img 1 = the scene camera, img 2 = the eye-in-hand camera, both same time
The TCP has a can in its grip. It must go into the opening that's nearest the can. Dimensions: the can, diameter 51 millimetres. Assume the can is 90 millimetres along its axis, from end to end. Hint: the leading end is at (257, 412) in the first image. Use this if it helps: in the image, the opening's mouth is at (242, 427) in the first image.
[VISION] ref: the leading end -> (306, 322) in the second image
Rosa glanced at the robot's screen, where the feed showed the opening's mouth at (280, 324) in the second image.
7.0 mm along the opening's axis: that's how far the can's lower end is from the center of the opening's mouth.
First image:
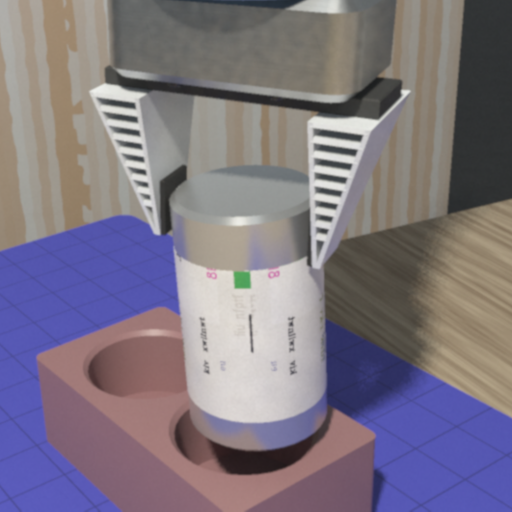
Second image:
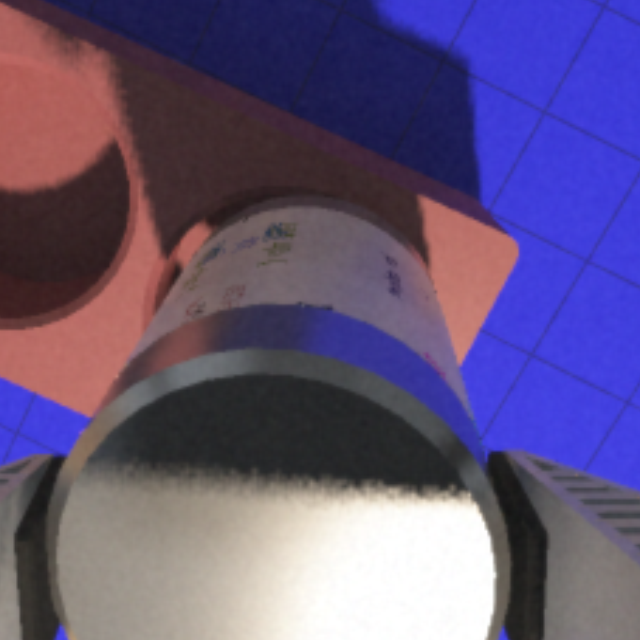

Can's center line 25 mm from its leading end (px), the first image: (254, 355)
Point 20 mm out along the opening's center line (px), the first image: (241, 383)
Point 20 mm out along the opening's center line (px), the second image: (277, 355)
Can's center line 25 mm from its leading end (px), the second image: (299, 367)
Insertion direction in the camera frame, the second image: [0.09, -0.21, 0.97]
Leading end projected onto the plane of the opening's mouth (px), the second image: (306, 312)
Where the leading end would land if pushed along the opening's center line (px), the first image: (258, 427)

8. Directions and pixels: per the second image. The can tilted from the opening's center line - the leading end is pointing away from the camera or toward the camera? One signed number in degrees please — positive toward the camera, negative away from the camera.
+1

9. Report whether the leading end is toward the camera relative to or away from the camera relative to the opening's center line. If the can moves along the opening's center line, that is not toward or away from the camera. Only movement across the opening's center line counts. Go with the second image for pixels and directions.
Toward

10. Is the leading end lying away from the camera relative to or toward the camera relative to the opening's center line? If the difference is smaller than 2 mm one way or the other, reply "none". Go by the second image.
Toward

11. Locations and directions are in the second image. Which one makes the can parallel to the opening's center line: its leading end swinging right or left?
Left

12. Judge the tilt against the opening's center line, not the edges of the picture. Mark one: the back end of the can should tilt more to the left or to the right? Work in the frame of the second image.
right

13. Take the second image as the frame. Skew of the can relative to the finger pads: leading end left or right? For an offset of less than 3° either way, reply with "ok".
Right
